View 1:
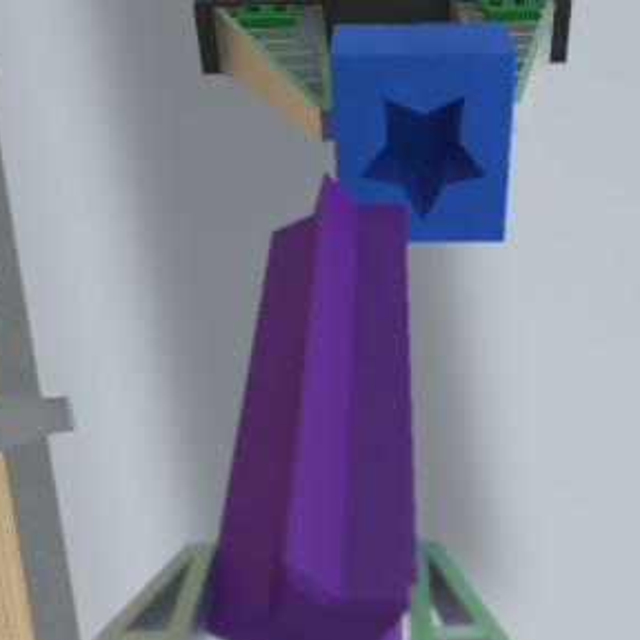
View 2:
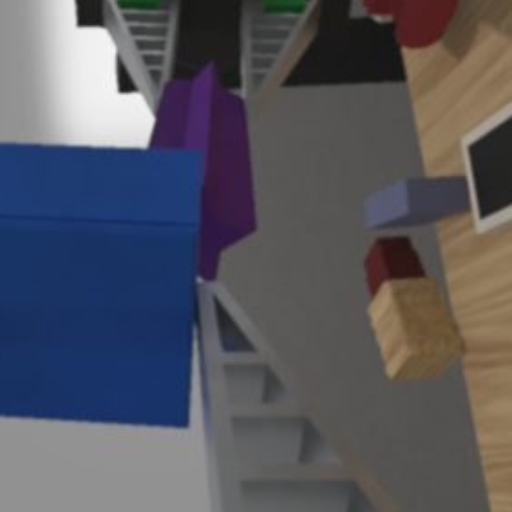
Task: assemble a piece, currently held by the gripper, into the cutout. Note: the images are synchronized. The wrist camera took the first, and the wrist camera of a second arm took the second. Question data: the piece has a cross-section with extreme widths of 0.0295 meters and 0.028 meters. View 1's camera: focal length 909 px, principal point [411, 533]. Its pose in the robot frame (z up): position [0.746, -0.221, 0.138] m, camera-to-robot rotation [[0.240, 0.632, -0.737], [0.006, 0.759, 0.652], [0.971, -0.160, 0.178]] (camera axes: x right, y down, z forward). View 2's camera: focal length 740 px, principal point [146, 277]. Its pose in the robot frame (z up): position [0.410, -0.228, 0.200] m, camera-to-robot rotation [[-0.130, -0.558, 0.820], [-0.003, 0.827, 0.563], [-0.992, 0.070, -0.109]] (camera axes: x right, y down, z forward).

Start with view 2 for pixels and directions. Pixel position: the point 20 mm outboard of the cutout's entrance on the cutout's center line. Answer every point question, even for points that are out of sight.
[110, 195]
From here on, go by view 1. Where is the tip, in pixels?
[343, 235]
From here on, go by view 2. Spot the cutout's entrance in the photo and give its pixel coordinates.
[97, 242]
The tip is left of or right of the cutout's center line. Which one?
right
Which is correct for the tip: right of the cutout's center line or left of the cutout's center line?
right
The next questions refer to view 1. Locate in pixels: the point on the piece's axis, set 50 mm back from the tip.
[335, 370]
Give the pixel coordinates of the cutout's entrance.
[422, 155]
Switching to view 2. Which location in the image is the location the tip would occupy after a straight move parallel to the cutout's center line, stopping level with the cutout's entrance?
[185, 288]
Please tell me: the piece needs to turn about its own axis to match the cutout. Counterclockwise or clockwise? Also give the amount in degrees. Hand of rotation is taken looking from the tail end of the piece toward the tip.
counterclockwise, 25°
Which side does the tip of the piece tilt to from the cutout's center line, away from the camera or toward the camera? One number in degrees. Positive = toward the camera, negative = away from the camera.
5
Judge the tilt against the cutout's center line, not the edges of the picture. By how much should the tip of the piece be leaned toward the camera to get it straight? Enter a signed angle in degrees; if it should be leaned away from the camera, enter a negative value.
-5°
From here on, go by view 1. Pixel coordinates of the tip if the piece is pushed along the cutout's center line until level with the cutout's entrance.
[346, 200]
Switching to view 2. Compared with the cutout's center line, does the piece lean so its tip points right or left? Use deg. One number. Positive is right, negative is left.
-1
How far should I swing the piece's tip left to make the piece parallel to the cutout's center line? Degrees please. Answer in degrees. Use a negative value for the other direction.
-1
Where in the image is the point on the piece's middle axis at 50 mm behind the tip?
[196, 161]
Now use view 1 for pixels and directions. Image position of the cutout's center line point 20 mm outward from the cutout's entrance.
[426, 186]
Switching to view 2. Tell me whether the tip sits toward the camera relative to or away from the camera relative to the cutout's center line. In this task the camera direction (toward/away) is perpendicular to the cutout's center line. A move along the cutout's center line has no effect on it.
away
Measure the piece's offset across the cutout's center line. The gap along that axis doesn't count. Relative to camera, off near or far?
Far
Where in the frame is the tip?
[189, 236]
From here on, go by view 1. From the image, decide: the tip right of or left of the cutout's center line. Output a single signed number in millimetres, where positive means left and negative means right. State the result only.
17.9
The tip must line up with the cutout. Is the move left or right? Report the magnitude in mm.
right, 17.9 mm
